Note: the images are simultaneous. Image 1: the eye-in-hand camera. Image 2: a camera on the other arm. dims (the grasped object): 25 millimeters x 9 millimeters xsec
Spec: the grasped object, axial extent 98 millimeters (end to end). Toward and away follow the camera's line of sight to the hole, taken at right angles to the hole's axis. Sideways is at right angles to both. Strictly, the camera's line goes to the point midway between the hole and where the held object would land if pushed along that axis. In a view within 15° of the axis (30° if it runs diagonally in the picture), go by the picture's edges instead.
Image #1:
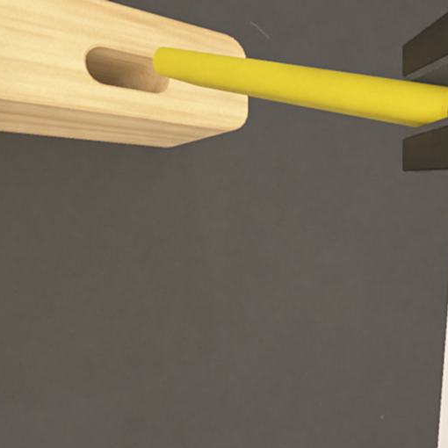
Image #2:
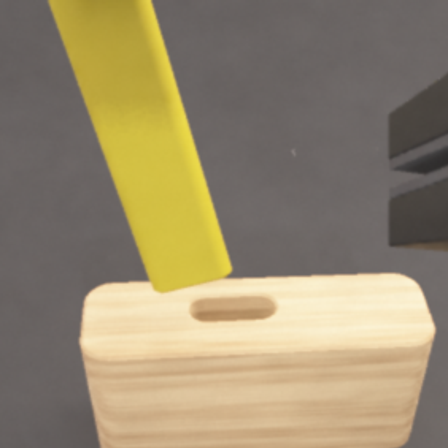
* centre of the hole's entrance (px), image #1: [130, 70]
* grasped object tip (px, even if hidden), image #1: [181, 67]
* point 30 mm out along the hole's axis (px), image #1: [175, 46]
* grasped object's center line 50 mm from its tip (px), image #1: [303, 87]
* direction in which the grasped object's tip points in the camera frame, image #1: [-0.84, -0.27, 0.47]
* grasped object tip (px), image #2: [193, 282]
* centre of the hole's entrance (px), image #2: [232, 306]
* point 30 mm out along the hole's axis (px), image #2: [232, 229]
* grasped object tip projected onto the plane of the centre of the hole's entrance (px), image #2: [194, 309]
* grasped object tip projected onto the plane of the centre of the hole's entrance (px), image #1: [165, 75]
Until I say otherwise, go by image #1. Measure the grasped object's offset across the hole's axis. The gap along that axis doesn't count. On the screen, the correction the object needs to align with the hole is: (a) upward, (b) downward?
(a) upward
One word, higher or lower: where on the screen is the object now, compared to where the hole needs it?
lower
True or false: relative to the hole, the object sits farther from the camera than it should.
True
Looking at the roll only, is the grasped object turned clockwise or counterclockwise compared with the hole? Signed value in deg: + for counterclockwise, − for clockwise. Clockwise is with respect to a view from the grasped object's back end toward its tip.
-2
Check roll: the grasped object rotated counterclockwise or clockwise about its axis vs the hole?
clockwise
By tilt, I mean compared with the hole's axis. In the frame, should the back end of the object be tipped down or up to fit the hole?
up
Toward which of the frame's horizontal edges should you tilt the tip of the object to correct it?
Toward the bottom edge
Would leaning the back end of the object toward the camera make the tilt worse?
No
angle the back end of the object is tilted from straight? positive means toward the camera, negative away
-3°
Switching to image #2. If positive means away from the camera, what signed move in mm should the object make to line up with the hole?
+1.1 mm
